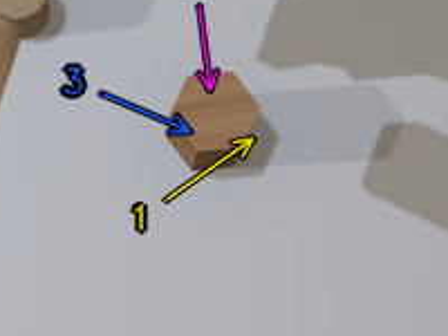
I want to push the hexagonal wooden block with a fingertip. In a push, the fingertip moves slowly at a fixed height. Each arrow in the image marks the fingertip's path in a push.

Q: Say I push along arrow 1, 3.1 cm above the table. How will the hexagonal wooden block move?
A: It slides, and turns counterclockwise by about 50° (seen from above).
